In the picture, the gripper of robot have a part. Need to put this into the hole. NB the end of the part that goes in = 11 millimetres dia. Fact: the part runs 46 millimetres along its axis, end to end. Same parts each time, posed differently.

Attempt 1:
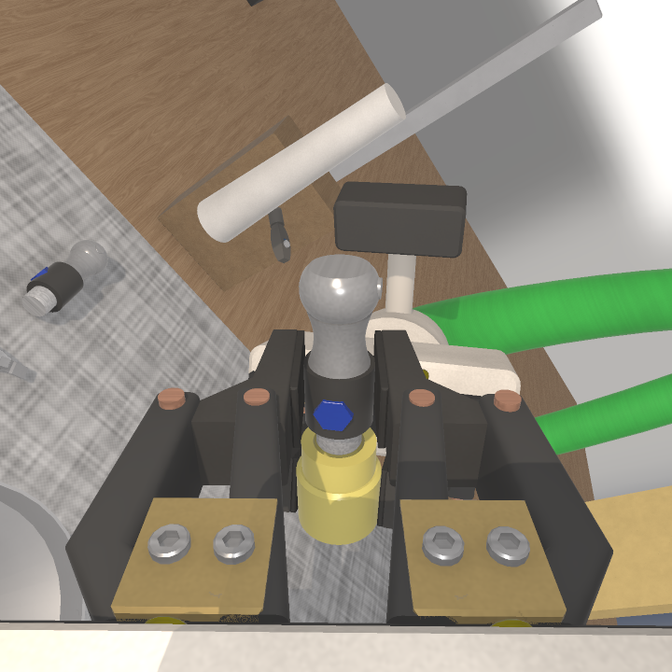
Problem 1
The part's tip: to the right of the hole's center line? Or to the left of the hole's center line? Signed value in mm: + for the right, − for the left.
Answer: 0
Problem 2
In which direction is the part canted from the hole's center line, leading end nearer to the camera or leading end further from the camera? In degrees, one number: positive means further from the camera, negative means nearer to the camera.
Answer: 0
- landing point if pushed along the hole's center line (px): (338, 440)

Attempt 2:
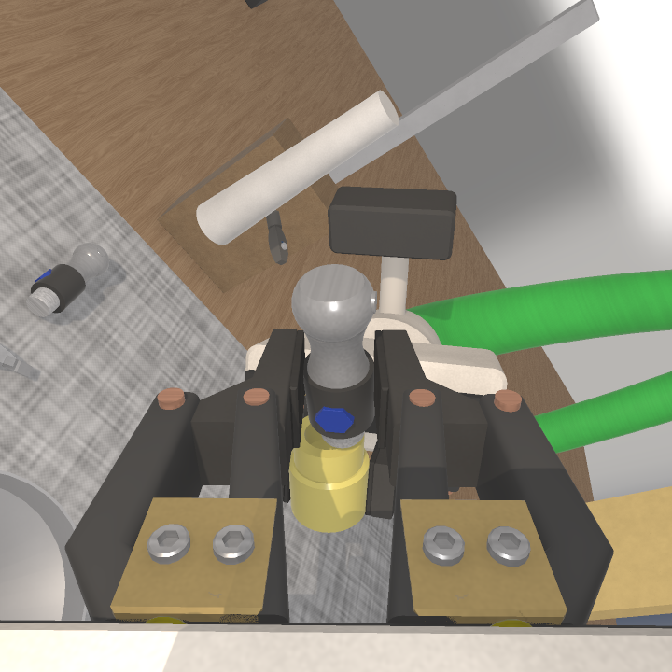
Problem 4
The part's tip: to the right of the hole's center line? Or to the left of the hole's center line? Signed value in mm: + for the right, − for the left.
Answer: 4
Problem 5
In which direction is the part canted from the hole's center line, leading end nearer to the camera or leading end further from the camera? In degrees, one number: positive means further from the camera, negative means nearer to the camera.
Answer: 11
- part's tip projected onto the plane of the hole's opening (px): (342, 441)

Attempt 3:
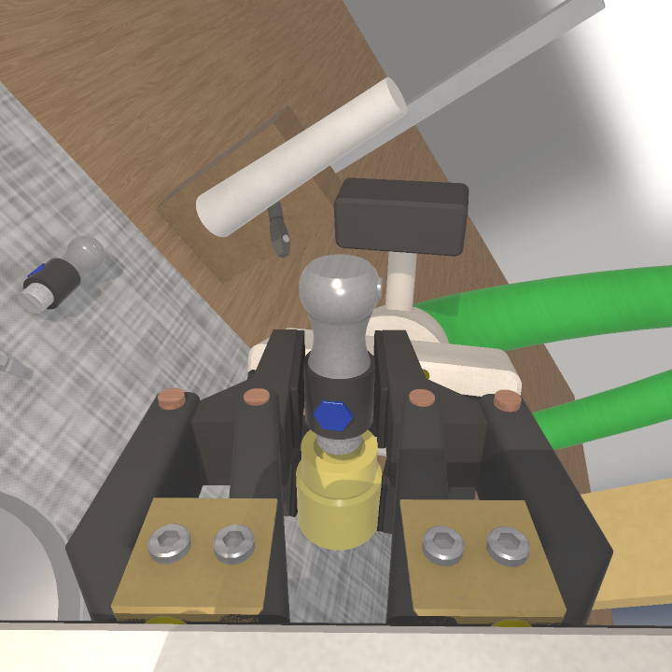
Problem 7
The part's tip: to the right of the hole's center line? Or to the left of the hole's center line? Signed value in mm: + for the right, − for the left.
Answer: 0
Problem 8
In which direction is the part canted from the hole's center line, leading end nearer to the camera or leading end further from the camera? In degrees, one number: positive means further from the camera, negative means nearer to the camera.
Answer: -1
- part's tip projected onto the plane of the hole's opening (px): (338, 440)

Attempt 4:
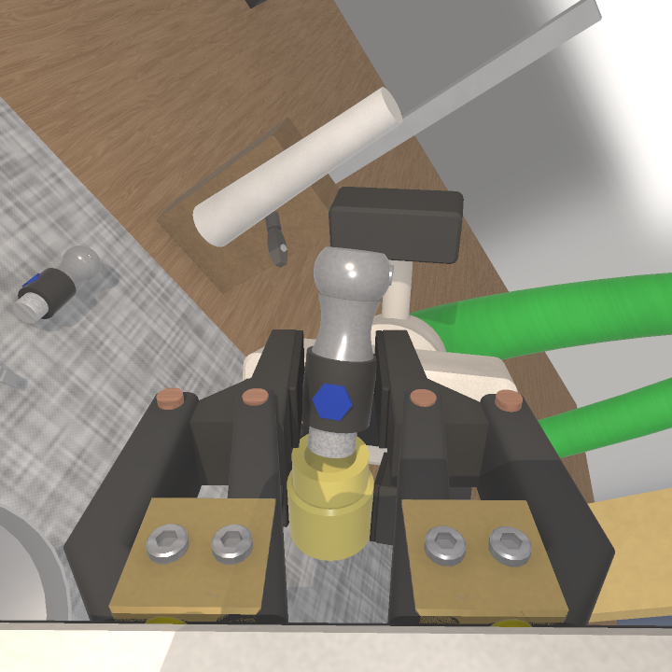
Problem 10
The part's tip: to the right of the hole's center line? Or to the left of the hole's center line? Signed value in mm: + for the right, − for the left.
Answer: 0
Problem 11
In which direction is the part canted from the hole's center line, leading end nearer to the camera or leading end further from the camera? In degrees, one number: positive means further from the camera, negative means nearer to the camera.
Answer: -19
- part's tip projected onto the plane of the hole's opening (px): (331, 461)

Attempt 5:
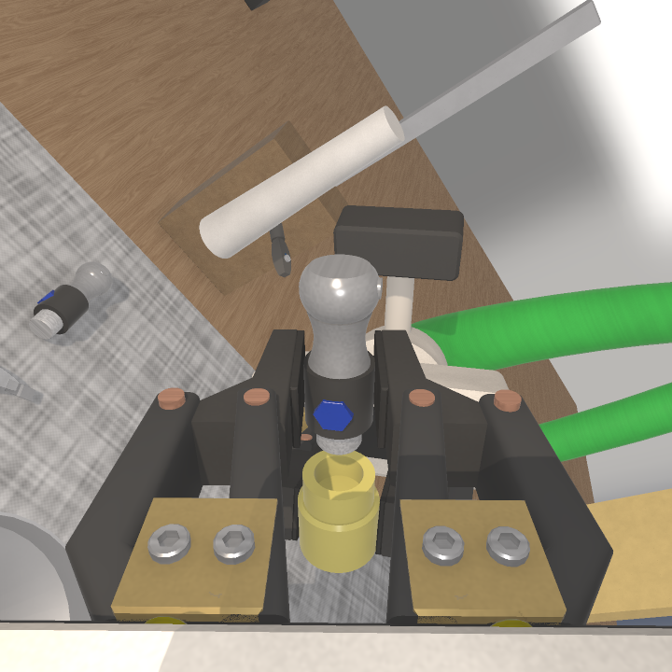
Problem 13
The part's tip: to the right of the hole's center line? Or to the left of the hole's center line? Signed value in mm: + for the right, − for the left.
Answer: 0
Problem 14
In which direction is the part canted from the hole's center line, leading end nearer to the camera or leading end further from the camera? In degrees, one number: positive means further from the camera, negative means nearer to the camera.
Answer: 0
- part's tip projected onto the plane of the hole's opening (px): (338, 472)

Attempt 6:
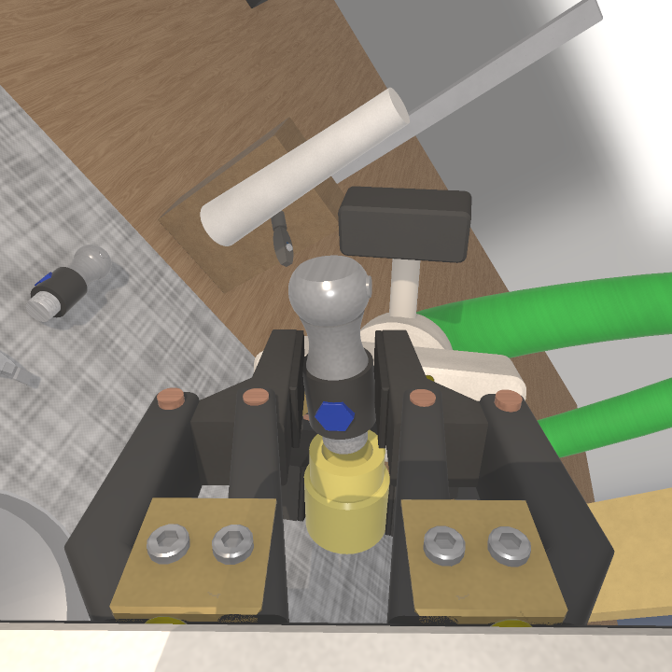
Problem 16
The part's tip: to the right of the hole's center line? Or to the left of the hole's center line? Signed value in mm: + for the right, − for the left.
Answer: 0
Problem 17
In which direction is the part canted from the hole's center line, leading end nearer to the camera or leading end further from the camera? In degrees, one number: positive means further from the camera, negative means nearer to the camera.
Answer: 1
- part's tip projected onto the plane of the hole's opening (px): (345, 443)

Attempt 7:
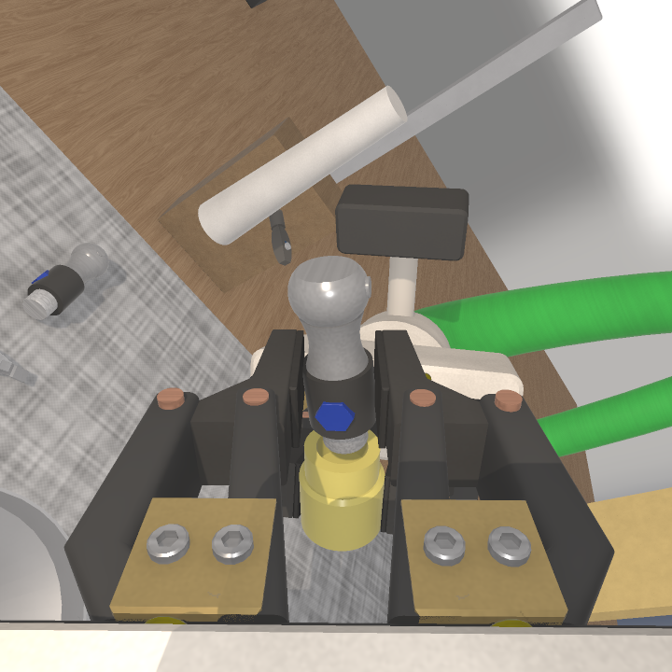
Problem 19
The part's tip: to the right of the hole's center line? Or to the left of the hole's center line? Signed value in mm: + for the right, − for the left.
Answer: 1
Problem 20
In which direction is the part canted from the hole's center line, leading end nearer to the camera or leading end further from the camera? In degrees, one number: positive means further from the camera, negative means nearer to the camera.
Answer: 2
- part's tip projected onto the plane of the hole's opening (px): (345, 440)
